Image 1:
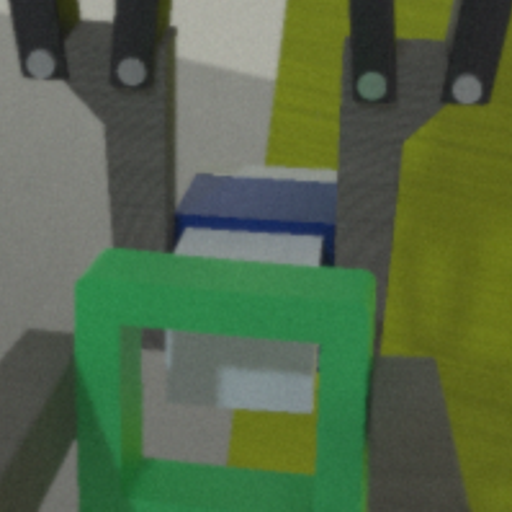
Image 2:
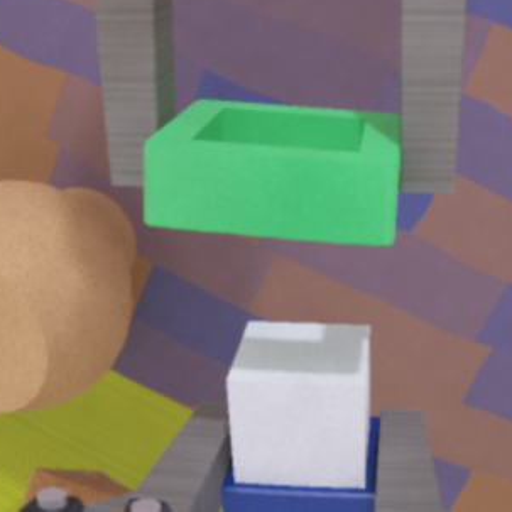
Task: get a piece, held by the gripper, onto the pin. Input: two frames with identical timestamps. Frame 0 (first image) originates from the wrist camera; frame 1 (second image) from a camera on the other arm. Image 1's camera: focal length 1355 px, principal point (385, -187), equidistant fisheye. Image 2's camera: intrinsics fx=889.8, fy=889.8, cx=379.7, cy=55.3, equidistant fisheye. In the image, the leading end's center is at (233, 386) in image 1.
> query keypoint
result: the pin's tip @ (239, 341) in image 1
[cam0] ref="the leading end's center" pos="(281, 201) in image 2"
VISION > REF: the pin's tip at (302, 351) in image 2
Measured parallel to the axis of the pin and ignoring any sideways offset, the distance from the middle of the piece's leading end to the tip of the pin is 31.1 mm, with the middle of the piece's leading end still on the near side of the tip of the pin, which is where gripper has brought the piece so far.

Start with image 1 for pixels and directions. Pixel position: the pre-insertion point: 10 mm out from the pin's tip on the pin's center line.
(232, 365)
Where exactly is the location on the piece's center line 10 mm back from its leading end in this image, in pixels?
(220, 416)
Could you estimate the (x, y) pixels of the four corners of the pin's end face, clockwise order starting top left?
(166, 266), (316, 277), (311, 413), (165, 402)
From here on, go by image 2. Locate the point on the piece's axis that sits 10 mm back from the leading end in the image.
(284, 142)
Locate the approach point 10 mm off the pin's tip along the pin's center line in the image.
(301, 302)
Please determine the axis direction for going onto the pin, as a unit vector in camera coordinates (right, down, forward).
[-0.01, 0.99, 0.15]
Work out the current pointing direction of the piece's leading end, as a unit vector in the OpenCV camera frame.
[-0.07, 0.99, 0.13]
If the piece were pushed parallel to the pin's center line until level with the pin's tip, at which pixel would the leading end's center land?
(286, 365)
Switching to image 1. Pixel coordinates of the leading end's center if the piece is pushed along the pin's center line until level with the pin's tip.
(254, 310)
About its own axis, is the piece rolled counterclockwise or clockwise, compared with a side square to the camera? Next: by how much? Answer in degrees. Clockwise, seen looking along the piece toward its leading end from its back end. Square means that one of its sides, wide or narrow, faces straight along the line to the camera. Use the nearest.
Counterclockwise, 19°
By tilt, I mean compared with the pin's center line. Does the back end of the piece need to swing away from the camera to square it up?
No
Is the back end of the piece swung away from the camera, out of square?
Yes
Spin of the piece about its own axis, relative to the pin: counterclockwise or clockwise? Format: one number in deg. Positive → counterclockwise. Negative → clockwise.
0
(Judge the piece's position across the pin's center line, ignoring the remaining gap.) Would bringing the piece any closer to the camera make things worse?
Yes
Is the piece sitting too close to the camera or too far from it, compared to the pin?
Too close
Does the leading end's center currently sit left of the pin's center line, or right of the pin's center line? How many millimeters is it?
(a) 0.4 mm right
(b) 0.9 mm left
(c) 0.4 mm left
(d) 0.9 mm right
d
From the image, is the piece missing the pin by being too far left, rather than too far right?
No
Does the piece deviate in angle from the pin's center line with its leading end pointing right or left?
Right
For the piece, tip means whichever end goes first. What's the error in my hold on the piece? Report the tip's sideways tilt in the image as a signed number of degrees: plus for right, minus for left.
3°
